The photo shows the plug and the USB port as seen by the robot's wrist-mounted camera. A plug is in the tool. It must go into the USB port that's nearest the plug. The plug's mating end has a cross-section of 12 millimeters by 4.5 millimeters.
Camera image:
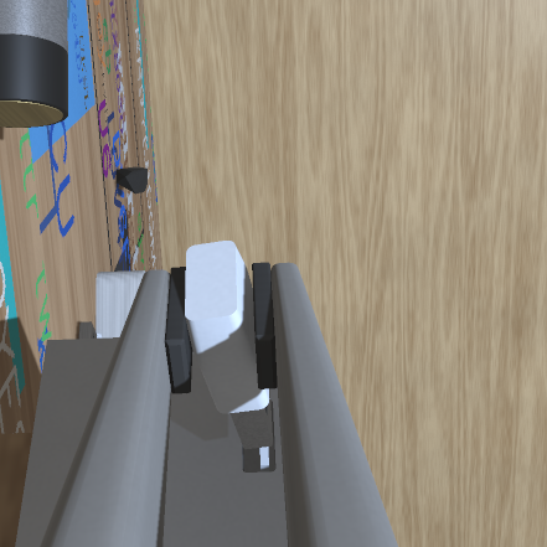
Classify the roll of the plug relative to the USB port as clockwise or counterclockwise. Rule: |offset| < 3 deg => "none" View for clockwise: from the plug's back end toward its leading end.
none
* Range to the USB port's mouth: 14.6 cm
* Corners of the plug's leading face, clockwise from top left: (241, 381), (269, 378), (273, 446), (243, 450)
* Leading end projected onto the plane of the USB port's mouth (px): (258, 434)
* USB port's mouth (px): (258, 435)
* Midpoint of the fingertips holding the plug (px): (222, 289)
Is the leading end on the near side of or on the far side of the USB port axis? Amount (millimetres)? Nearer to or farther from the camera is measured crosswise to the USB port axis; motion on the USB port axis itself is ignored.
0.1 mm to the far side
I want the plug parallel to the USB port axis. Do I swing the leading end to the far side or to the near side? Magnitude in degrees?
1 deg to the far side
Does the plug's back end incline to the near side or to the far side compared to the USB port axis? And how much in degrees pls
1 deg to the far side
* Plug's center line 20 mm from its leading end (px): (231, 339)
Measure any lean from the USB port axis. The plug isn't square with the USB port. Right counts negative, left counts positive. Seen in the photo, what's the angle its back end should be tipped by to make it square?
-9°
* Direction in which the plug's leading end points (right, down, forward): [0.18, 0.67, 0.72]
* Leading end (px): (257, 413)
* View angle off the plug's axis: 32 deg
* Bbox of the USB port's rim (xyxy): [241, 399, 276, 472]
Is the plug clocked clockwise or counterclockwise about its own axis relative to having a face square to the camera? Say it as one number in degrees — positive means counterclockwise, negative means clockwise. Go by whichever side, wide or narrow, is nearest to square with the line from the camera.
-14
